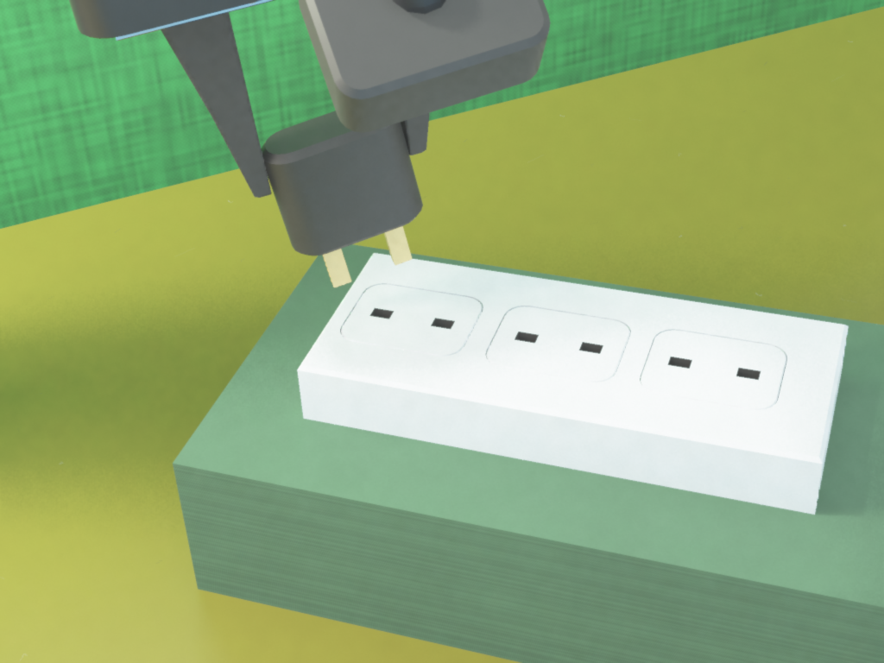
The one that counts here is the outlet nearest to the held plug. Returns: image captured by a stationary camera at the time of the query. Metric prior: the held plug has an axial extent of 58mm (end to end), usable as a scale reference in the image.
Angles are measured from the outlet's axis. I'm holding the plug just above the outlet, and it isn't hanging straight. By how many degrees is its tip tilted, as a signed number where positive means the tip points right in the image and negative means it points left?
10°

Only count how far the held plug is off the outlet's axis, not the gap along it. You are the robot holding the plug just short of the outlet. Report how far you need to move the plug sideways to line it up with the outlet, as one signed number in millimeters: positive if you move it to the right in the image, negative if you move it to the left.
+12 mm

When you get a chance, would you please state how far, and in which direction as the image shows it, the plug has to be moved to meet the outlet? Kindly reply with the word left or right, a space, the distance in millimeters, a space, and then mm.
right 12 mm

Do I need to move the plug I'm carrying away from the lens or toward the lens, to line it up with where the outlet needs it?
I need to move it toward the lens.

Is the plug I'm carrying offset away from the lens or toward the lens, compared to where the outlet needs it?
It's offset away from the lens.

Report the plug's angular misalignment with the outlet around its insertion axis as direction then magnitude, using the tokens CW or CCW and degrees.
CCW 35
